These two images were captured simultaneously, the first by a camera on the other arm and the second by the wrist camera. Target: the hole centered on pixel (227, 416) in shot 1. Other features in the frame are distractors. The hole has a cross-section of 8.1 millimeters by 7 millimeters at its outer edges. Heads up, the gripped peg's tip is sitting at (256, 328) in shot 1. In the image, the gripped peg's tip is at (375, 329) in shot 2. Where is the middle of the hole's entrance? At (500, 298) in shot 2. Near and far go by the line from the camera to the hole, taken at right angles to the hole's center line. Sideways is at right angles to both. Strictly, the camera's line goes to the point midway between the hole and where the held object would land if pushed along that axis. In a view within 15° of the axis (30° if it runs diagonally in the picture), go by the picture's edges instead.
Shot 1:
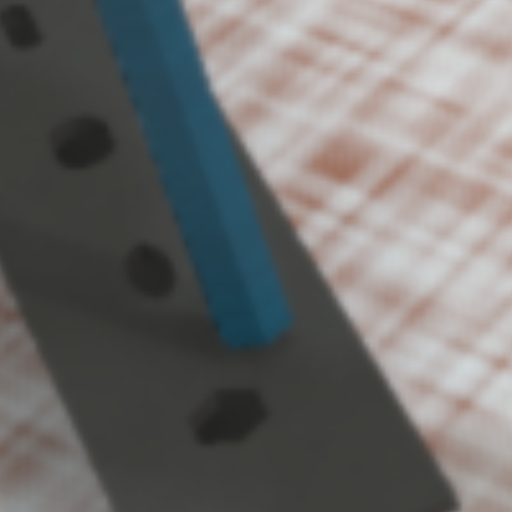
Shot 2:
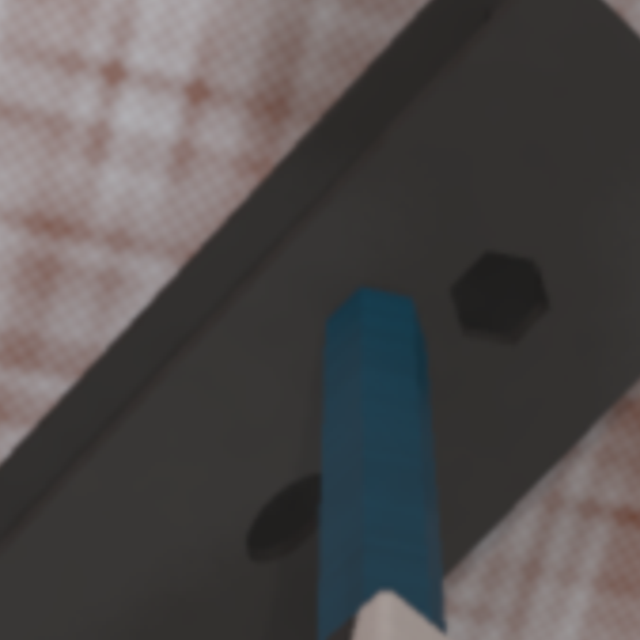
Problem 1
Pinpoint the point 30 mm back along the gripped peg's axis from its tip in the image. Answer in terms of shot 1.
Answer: (167, 82)

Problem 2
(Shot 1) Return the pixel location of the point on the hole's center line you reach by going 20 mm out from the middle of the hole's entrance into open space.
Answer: (171, 278)

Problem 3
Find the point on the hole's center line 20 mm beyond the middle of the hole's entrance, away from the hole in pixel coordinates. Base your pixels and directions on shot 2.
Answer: (554, 387)

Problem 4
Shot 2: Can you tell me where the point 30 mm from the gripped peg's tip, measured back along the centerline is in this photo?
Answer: (380, 521)

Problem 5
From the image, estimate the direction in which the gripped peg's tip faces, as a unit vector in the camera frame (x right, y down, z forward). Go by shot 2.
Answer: [-0.05, -0.45, 0.89]

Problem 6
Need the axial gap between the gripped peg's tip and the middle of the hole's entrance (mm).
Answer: 1.9 mm

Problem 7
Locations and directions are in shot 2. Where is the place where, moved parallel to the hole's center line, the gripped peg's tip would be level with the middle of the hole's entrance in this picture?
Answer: (372, 321)

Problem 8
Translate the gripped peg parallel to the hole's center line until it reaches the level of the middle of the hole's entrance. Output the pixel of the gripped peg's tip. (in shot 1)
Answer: (261, 341)

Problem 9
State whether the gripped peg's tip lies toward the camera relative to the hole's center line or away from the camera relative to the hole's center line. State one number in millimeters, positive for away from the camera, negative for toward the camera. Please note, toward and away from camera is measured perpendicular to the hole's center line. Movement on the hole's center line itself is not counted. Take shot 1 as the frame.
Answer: 8.3

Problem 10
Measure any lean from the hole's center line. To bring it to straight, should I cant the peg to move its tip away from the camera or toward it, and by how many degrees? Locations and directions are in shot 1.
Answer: Tip away from the camera, 9°

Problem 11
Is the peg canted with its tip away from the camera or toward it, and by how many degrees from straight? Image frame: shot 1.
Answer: Tip toward the camera, 9°

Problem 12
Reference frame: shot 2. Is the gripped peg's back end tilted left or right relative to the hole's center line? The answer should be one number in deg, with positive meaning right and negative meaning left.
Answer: -9

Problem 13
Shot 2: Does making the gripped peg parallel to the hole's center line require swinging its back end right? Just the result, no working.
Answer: Yes
